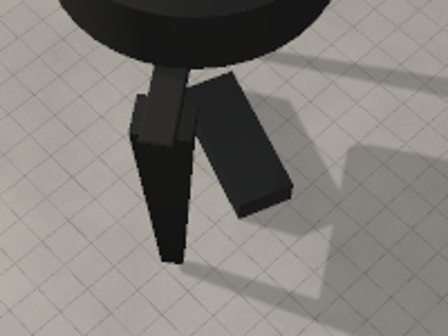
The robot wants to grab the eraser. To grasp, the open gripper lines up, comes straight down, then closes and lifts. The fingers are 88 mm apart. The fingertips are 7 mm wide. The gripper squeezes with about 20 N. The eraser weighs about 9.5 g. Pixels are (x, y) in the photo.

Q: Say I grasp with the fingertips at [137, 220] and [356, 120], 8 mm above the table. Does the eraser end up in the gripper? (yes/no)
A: yes
